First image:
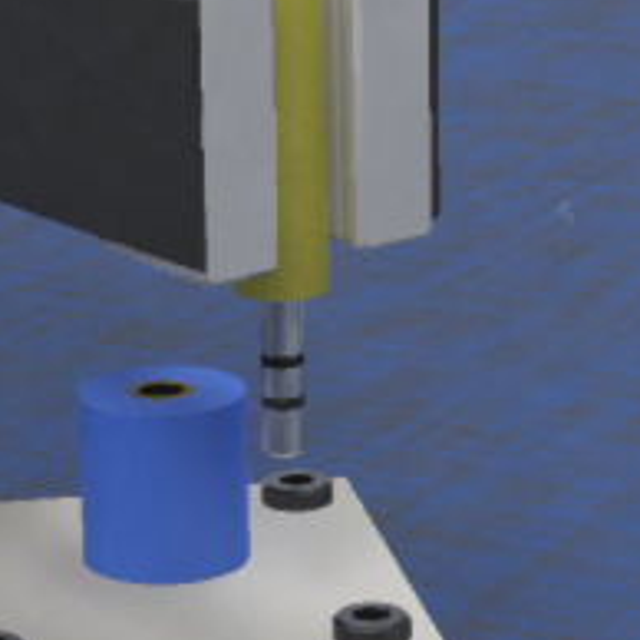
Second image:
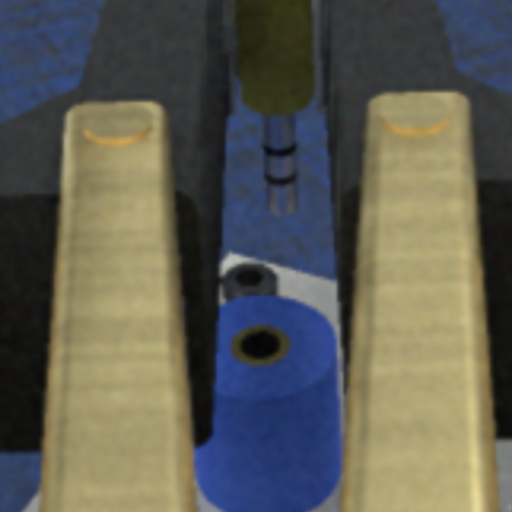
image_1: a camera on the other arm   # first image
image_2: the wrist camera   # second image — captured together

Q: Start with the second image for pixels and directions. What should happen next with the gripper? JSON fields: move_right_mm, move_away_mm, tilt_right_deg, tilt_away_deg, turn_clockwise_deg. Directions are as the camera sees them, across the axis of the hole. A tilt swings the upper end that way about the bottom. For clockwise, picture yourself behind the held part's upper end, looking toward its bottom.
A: {"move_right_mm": -3.1, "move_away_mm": -20.8, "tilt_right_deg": -1, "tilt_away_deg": -1, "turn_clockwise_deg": 0}
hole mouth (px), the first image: (161, 390)
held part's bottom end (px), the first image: (284, 452)
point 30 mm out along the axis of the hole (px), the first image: (150, 46)
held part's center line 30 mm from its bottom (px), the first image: (276, 91)
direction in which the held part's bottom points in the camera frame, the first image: [0.06, 0.95, 0.31]
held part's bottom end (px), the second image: (282, 209)
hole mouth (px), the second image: (260, 345)
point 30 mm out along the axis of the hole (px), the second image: (241, 72)
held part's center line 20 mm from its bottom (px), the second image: (275, 44)
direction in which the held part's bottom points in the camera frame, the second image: [0.05, 0.91, 0.41]
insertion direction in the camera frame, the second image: [0.06, 0.90, 0.43]
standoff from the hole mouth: 0.2 mm
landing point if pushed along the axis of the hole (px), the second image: (282, 211)
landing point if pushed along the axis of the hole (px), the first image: (284, 455)
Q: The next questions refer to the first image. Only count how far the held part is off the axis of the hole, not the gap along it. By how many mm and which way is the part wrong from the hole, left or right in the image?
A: 10.1 mm right
